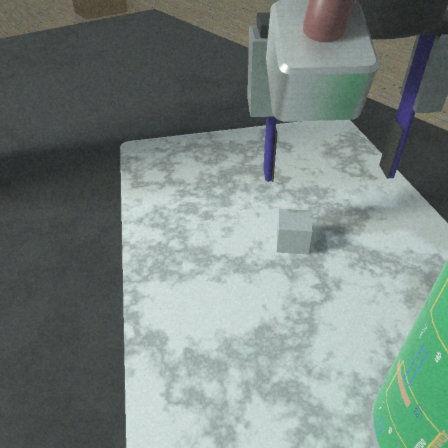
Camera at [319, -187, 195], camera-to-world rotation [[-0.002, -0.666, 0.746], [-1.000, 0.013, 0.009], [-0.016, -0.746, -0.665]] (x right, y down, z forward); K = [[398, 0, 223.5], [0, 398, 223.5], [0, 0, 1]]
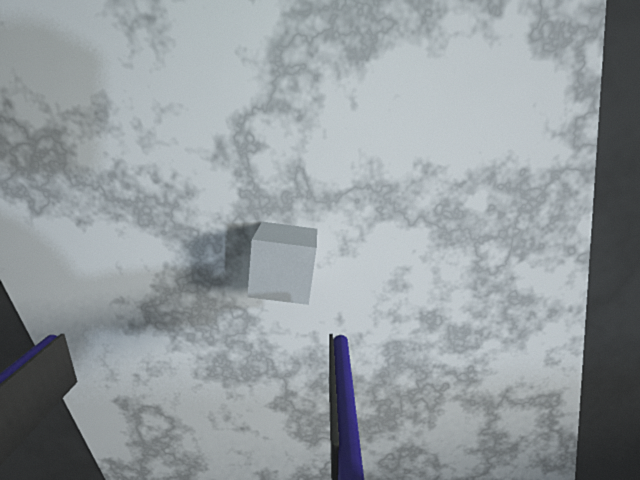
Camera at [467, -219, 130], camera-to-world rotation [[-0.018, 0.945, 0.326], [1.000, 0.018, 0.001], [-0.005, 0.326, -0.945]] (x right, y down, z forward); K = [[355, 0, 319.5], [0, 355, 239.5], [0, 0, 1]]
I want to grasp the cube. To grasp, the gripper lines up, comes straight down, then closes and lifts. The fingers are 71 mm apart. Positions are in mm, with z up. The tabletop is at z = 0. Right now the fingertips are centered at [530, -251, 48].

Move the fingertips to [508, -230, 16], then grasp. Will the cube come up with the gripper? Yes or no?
Yes

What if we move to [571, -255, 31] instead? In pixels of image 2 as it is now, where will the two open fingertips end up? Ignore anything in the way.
[118, 420] and [315, 421]

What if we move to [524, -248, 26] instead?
[123, 299] and [338, 299]
